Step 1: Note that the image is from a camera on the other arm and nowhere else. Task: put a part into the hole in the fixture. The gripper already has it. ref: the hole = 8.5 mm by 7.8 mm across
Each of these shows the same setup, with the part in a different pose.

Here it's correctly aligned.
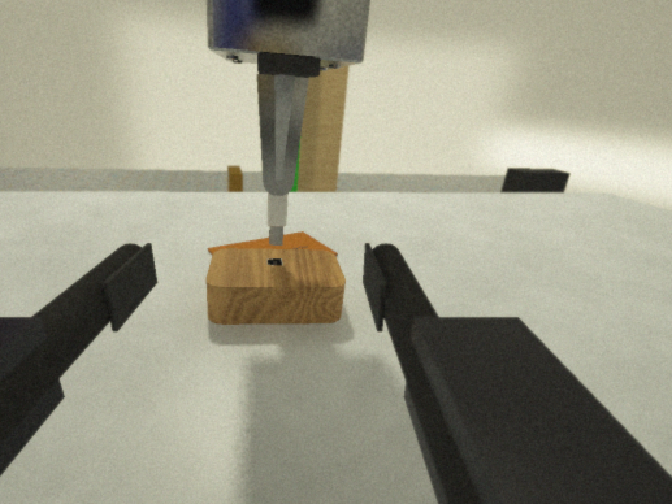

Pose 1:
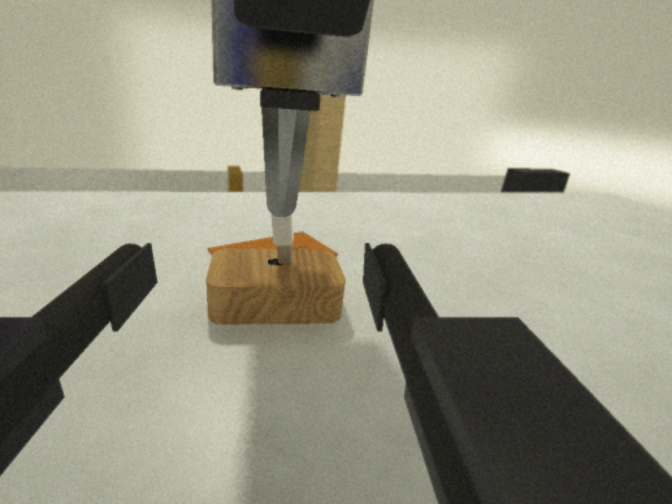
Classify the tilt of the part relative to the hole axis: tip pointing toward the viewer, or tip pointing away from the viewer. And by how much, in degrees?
toward, 2 degrees
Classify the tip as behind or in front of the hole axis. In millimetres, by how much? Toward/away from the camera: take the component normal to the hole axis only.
behind, 0.1 mm
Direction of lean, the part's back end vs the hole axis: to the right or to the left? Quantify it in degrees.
left, 6 degrees
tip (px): (285, 261)
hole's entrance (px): (274, 262)
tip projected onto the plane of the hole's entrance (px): (285, 262)
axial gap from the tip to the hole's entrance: 0.6 mm

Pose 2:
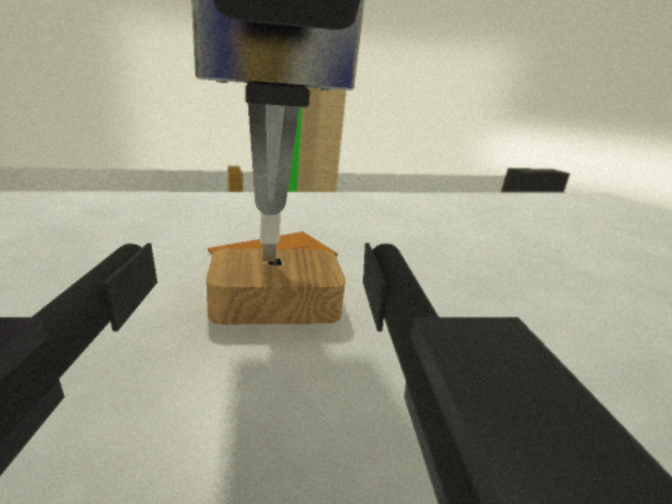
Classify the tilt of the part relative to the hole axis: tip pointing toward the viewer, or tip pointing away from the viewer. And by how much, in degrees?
away, 2 degrees
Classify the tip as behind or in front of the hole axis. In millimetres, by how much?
in front, 3.2 mm
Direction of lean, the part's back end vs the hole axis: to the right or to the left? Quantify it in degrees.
0 degrees
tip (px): (269, 258)
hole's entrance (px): (274, 262)
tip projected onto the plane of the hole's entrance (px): (268, 264)
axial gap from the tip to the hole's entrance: 3.6 mm

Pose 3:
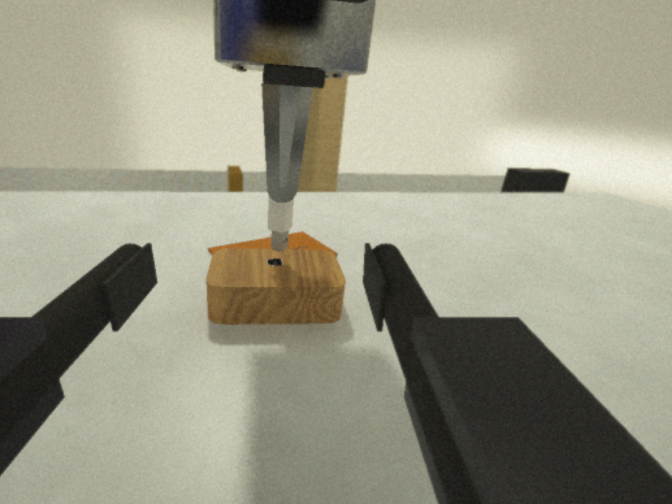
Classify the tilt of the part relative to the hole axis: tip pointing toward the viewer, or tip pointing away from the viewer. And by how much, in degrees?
toward, 2 degrees
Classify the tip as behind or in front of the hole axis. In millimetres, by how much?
behind, 0.3 mm
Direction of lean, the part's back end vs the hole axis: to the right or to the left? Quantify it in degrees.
0 degrees
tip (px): (278, 248)
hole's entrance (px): (274, 262)
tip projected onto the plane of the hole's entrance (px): (278, 262)
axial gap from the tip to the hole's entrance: 8.3 mm

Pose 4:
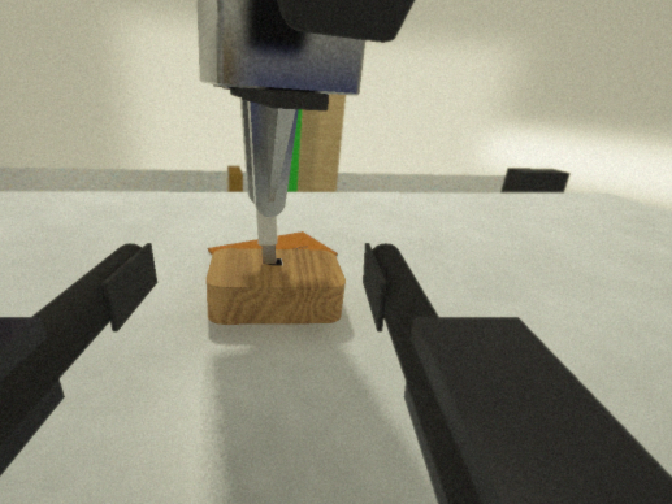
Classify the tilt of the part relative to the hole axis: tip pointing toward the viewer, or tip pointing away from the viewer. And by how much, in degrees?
toward, 3 degrees
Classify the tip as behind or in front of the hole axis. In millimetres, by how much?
in front, 0.7 mm
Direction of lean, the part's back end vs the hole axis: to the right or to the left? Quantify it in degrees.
left, 5 degrees
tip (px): (269, 261)
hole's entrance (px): (274, 262)
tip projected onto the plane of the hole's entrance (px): (269, 262)
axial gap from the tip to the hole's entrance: 0.6 mm

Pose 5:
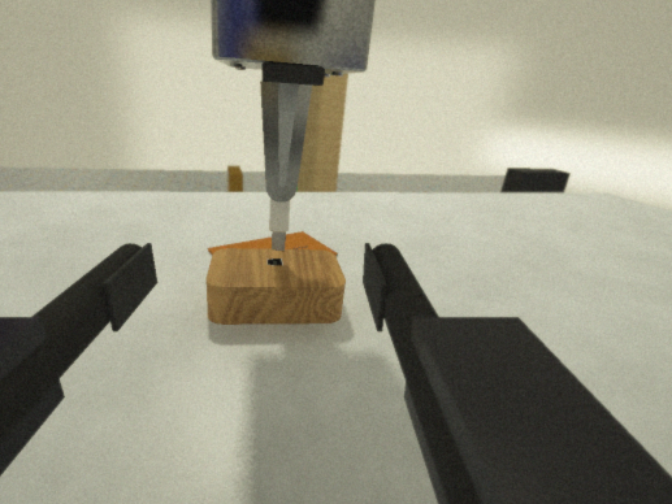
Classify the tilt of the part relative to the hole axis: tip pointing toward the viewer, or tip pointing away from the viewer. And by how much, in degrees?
0 degrees
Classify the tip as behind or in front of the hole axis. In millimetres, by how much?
in front, 0.4 mm
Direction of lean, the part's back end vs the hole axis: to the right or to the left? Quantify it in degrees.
0 degrees
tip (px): (278, 248)
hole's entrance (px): (274, 262)
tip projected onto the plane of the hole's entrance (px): (277, 262)
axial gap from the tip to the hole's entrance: 9.0 mm

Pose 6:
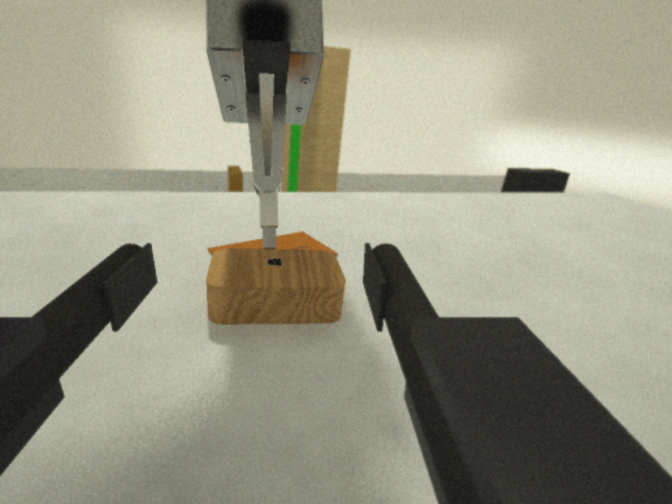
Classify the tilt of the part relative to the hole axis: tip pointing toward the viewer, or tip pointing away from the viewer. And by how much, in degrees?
toward, 30 degrees
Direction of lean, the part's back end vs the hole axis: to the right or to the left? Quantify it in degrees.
left, 3 degrees
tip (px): (269, 248)
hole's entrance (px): (274, 262)
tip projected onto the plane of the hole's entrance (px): (268, 261)
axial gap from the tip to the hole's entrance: 8.3 mm

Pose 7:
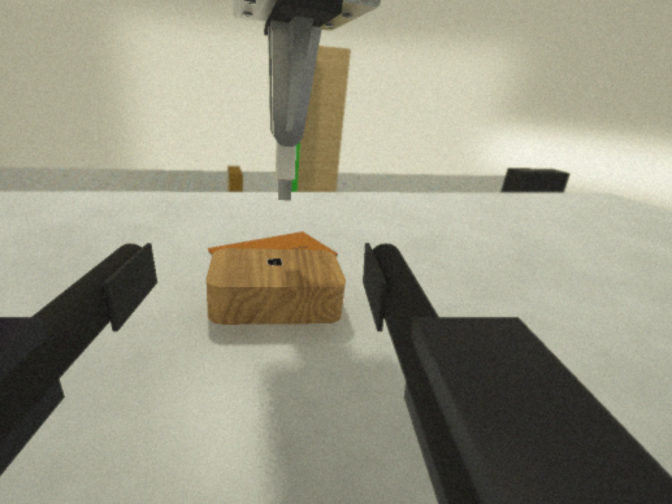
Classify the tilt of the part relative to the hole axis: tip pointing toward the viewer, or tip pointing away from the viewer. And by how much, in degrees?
toward, 3 degrees
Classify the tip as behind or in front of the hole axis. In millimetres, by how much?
behind, 11.9 mm
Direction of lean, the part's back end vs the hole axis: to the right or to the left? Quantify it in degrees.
left, 1 degree
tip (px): (284, 198)
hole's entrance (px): (274, 262)
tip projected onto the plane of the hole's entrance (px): (281, 253)
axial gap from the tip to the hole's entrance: 34.1 mm
